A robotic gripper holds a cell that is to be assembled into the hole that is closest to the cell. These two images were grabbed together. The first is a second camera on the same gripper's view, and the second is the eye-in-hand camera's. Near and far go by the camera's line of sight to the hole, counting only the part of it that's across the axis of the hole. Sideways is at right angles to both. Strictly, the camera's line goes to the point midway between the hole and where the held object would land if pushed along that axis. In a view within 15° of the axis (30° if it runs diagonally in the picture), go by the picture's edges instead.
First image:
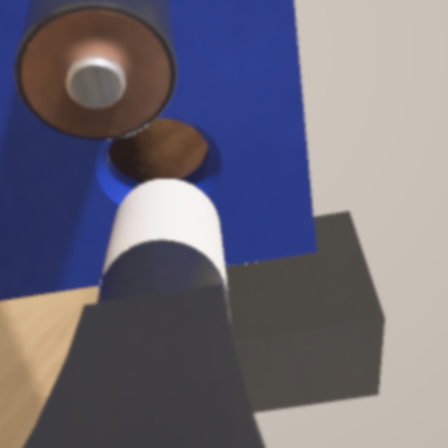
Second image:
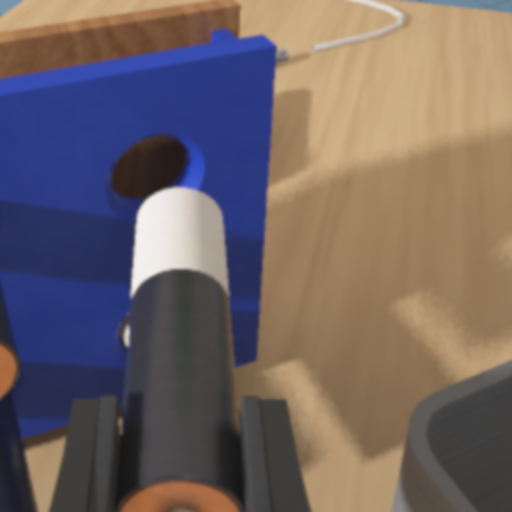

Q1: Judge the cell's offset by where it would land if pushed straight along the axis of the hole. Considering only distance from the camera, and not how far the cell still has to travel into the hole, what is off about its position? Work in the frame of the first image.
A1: It is too close to the camera

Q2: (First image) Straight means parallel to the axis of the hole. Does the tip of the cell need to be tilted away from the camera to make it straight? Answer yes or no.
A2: no

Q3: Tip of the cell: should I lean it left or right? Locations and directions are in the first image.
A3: Left.
